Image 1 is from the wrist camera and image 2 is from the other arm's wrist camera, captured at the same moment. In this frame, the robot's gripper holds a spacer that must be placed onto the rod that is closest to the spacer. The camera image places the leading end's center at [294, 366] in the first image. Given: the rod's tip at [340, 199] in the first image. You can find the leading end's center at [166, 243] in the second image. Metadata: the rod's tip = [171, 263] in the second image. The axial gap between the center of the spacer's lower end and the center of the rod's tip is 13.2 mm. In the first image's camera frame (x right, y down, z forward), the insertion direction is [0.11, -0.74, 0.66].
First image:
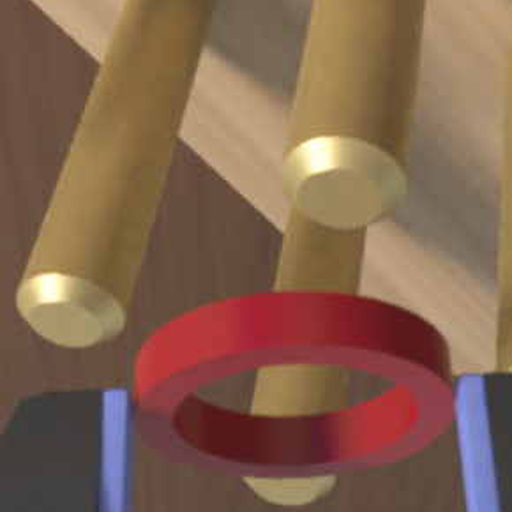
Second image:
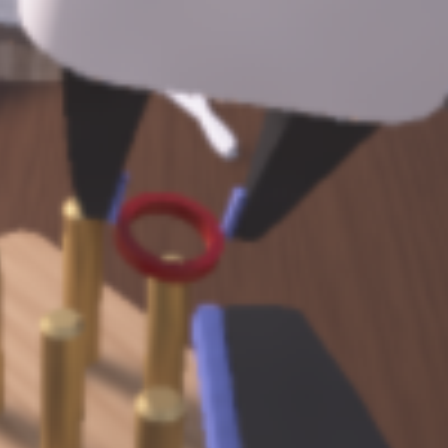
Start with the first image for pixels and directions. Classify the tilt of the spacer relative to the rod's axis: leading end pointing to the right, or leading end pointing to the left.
left

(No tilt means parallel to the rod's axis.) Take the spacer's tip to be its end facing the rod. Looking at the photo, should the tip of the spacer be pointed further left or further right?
It should be pointed further right.

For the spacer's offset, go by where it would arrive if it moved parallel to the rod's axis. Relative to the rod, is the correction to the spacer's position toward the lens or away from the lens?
Toward the lens

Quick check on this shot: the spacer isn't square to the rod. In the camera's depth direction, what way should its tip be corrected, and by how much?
Away from the camera, 9°

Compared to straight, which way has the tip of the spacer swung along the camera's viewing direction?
Toward the camera

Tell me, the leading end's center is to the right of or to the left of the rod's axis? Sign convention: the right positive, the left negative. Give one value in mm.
-1.8

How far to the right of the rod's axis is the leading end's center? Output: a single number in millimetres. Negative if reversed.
-1.8
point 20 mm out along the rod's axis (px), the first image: [313, 372]
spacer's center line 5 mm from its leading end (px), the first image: [295, 416]
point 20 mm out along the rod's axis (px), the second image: [175, 203]
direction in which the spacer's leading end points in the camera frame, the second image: [-0.16, 0.72, 0.67]
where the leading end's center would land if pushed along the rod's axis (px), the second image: [163, 283]
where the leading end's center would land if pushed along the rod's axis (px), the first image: [311, 258]
